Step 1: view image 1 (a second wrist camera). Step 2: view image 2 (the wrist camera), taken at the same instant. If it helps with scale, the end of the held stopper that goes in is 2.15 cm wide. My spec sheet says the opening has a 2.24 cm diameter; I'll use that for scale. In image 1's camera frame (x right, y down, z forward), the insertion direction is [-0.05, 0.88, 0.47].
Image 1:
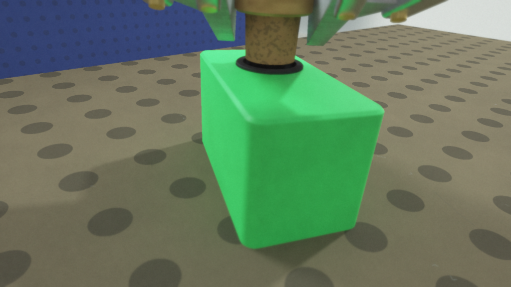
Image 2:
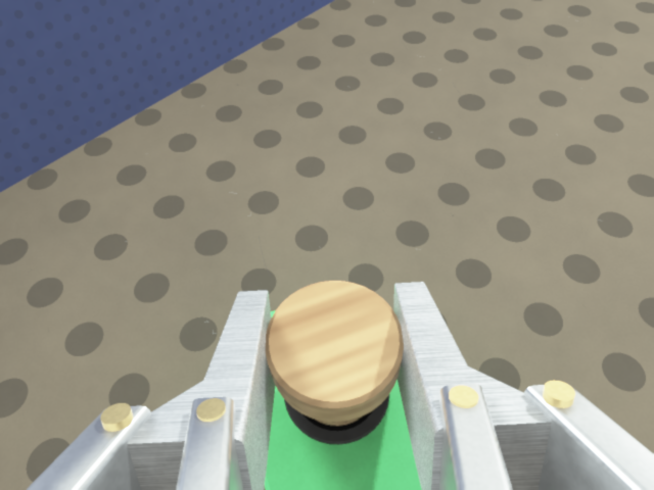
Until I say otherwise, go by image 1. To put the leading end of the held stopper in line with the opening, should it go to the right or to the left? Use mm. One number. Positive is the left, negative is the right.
0.0
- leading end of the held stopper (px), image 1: [269, 58]
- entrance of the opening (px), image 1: [269, 61]
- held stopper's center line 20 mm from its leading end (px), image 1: [273, 6]
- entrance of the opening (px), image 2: [336, 387]
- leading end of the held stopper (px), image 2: [336, 385]
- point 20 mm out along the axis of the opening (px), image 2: [335, 356]
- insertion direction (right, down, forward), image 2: [0.03, 0.60, 0.80]
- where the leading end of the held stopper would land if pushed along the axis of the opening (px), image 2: [336, 387]
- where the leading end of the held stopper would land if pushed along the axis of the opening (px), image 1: [269, 61]
